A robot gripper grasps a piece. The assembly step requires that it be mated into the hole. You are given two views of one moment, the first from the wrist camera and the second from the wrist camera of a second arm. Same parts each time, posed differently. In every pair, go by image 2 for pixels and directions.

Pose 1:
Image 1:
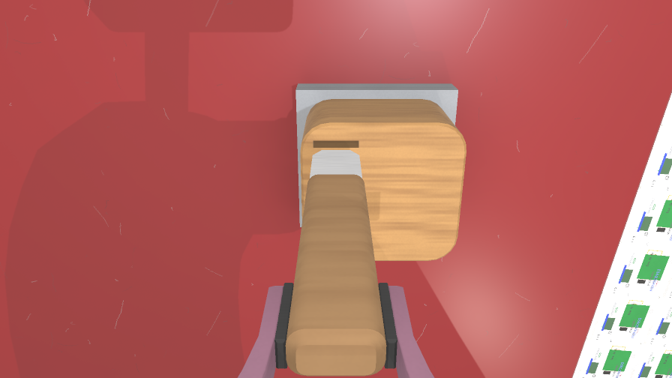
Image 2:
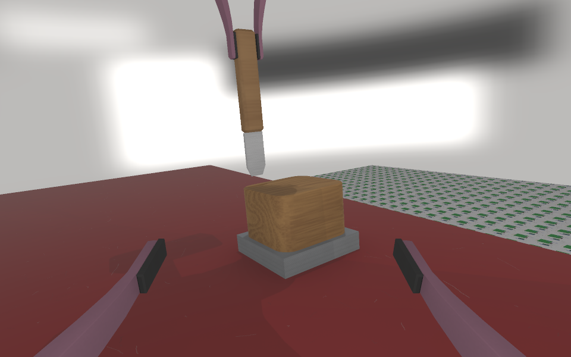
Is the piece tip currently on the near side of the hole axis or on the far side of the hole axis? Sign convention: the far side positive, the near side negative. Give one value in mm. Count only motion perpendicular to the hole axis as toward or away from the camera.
0.0
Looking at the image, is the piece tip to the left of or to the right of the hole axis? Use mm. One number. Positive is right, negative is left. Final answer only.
0.0
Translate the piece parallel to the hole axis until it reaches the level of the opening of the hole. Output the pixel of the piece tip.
(258, 185)

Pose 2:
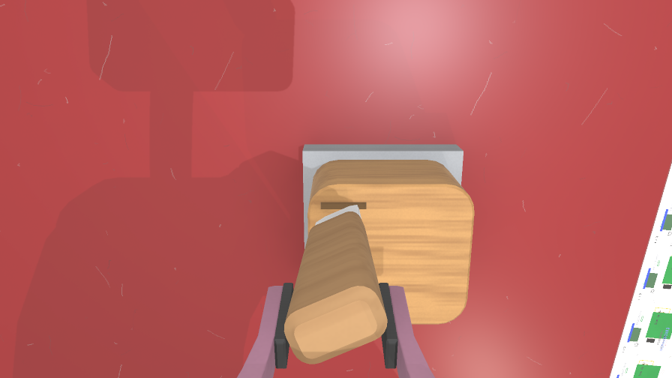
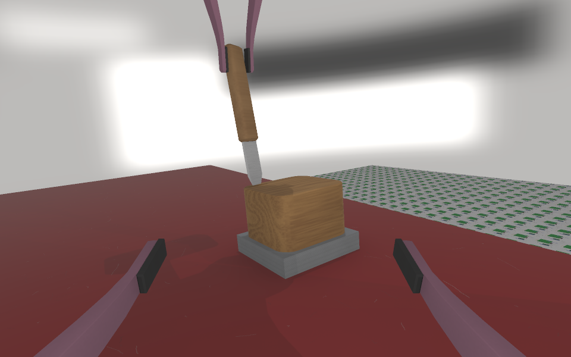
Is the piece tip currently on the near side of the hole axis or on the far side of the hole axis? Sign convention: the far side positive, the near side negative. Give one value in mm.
-3.4
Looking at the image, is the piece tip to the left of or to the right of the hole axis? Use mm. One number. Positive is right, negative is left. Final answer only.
-0.9
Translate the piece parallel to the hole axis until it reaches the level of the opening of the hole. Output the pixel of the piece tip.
(257, 186)

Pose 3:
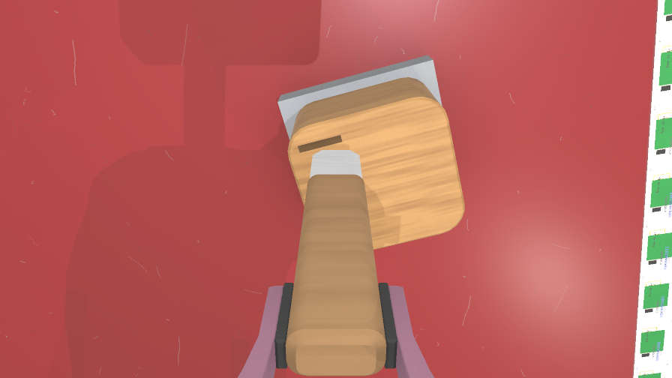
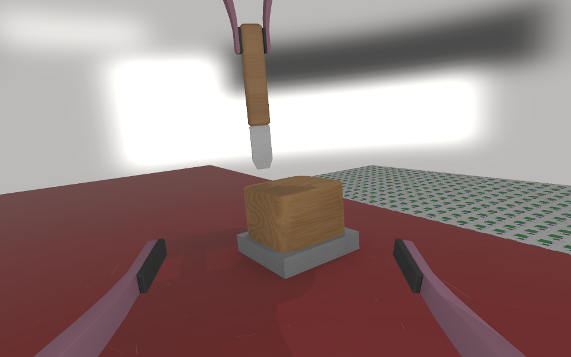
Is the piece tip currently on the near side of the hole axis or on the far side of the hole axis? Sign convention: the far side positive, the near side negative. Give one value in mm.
3.1
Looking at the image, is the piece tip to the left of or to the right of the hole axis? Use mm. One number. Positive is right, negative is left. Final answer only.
6.1
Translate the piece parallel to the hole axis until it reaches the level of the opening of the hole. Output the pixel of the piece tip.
(264, 184)

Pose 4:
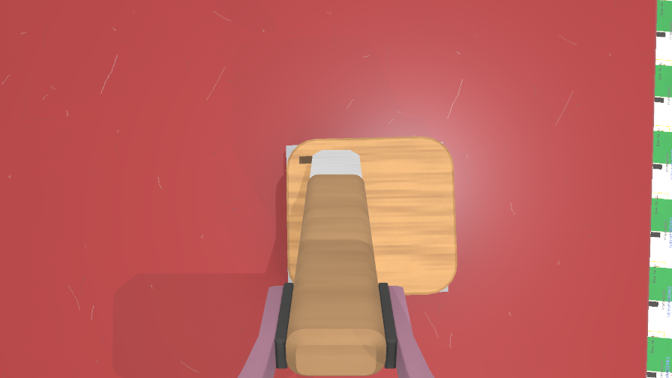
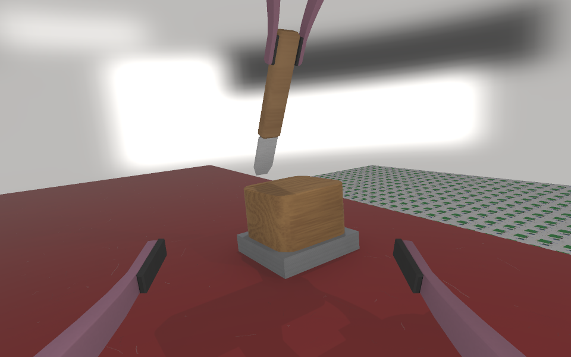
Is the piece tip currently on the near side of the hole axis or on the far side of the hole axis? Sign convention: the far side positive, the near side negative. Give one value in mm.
4.7
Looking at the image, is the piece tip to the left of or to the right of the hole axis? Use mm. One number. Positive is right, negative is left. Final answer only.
4.1
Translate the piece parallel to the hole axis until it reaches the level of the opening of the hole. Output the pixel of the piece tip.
(262, 183)

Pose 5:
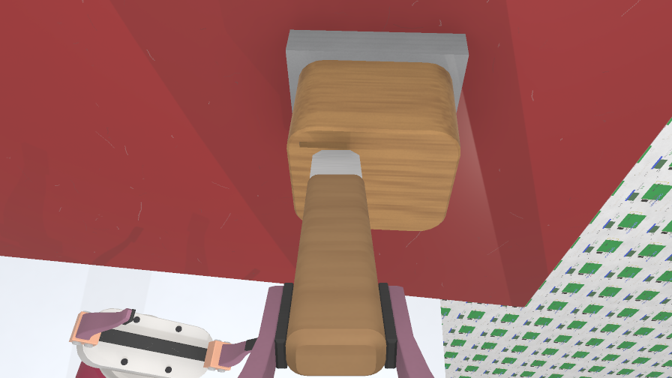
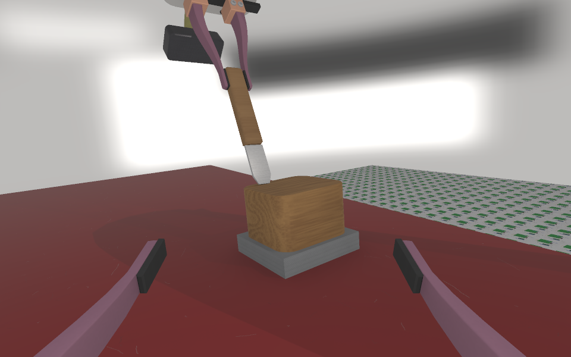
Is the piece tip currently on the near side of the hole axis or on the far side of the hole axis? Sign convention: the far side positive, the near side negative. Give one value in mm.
0.6
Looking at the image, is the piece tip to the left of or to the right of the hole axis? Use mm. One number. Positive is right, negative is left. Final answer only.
5.6
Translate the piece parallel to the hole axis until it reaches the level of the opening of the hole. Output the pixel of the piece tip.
(264, 184)

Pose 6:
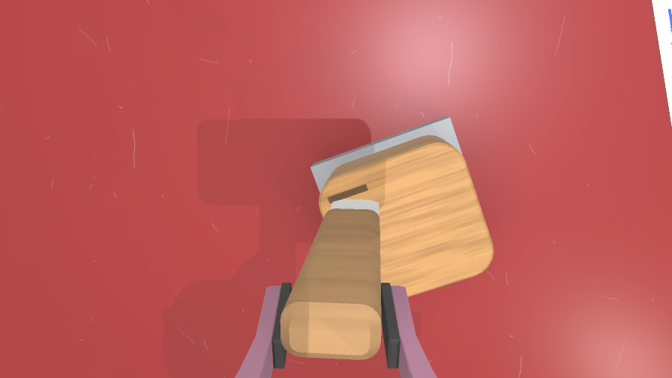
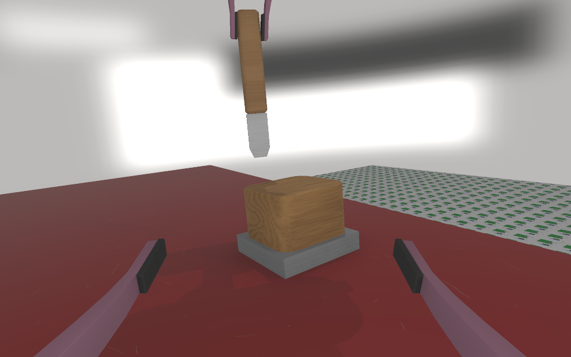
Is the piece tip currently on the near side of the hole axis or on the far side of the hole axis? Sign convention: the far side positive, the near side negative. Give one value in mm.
2.7
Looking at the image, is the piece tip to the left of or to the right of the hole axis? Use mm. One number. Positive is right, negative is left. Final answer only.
4.6
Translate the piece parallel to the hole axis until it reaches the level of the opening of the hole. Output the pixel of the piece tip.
(263, 184)
